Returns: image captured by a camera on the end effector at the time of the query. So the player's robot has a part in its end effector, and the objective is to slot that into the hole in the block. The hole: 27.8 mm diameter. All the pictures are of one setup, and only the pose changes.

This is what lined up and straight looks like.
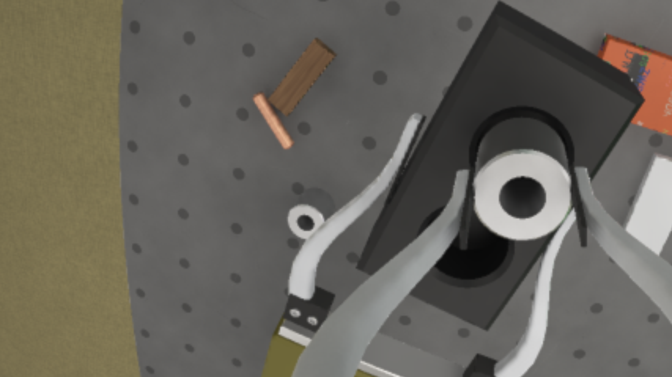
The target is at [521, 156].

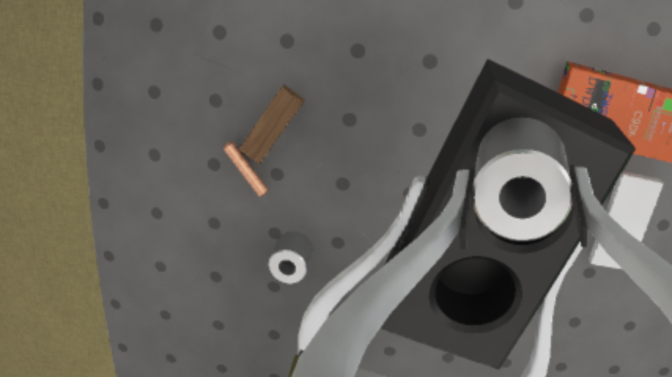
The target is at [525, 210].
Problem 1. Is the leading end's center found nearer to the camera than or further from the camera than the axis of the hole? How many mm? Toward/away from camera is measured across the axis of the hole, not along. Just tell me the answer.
Nearer, 20.0 mm

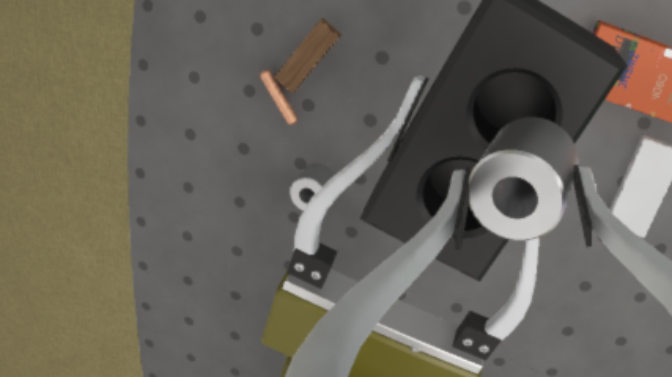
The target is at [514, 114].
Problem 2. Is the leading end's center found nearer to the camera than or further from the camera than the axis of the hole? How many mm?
Further, 5.8 mm

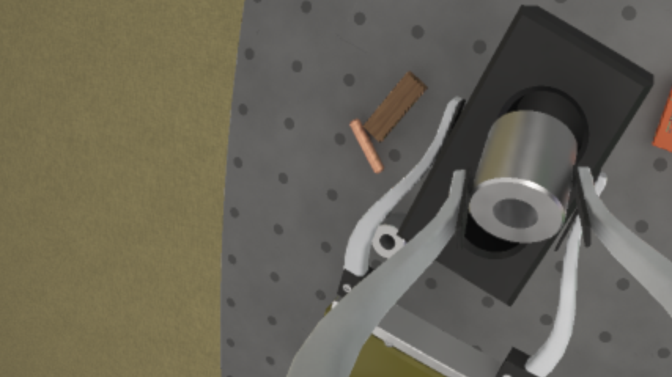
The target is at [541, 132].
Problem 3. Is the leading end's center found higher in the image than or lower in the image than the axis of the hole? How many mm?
Higher, 2.0 mm

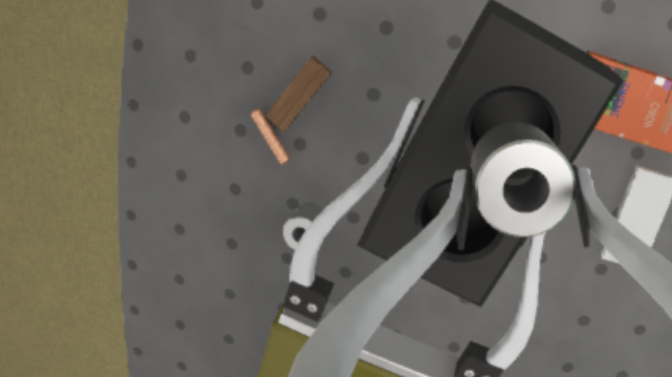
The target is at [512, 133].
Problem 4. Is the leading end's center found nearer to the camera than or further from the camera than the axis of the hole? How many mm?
Further, 4.0 mm

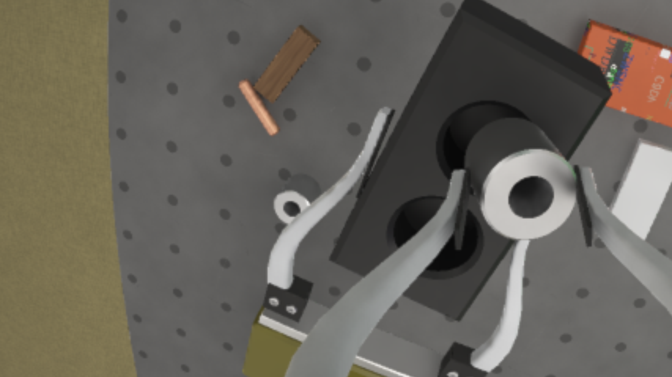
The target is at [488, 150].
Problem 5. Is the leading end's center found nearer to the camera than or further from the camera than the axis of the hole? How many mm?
Further, 1.1 mm

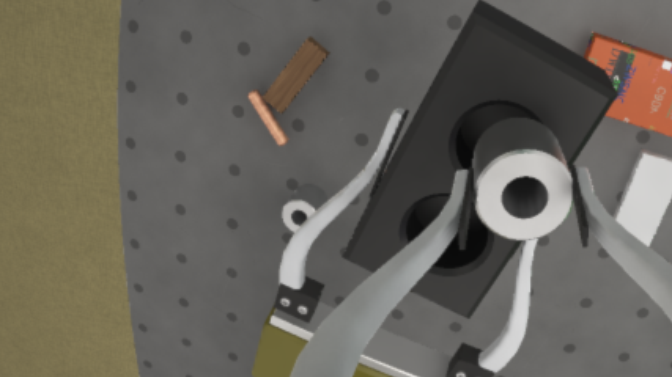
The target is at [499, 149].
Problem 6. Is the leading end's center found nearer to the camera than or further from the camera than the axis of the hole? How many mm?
Nearer, 0.7 mm
